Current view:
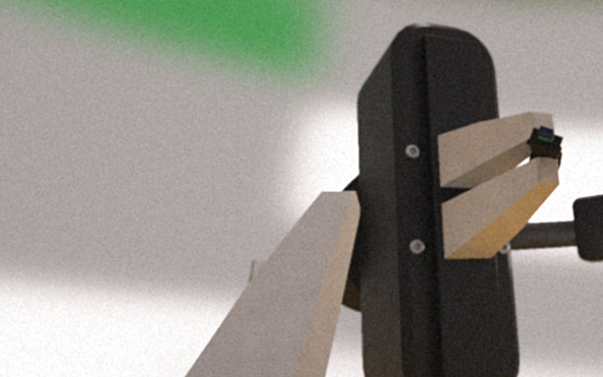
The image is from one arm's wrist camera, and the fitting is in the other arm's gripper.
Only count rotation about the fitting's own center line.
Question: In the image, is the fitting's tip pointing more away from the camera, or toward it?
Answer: toward

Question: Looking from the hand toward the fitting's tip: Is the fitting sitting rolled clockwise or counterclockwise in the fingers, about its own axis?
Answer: counterclockwise
